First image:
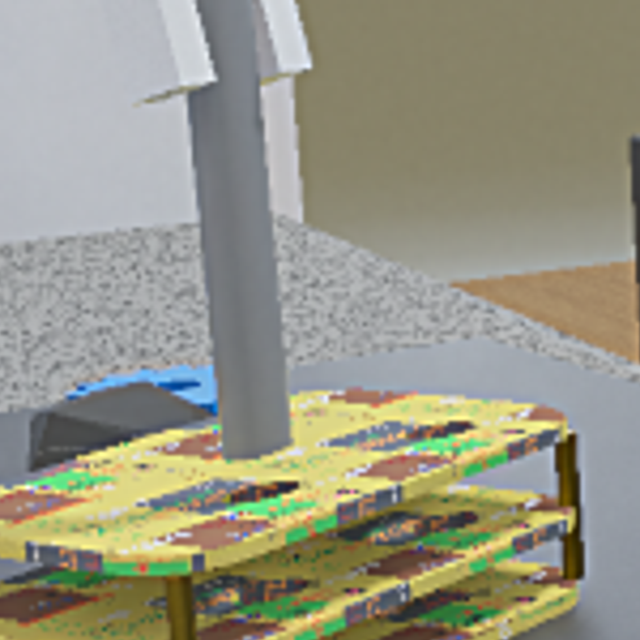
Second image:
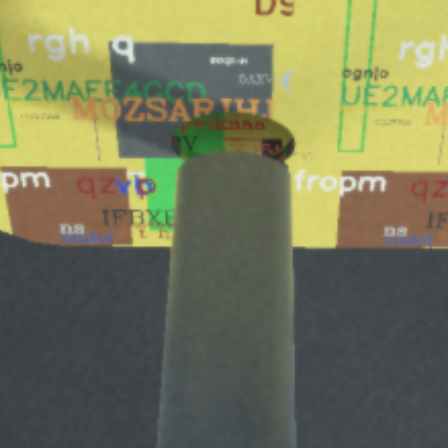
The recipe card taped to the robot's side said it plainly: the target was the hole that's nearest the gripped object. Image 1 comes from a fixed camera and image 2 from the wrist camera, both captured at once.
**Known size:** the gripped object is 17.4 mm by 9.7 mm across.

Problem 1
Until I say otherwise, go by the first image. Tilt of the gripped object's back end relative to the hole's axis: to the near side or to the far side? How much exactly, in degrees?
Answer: 2 degrees to the near side

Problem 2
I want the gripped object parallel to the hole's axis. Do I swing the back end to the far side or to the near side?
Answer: Far side

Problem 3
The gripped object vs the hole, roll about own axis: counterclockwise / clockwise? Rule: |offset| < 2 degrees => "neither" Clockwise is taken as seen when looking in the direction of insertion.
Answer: neither

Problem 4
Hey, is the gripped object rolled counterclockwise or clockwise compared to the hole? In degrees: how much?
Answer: 0 degrees
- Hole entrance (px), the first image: (261, 492)
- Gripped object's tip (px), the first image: (258, 450)
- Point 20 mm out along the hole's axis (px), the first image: (252, 389)
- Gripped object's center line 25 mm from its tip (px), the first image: (245, 321)
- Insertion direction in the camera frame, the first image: [0.06, 0.97, 0.22]
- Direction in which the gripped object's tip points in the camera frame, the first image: [0.07, 0.96, 0.25]
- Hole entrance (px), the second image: (233, 143)
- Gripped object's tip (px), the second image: (234, 177)
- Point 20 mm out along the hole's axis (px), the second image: (235, 228)
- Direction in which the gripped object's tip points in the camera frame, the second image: [-0.03, -0.80, 0.60]
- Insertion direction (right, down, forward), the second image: [-0.06, -0.79, 0.61]
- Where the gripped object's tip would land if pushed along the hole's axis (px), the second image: (233, 144)
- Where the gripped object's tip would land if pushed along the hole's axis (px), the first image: (261, 492)
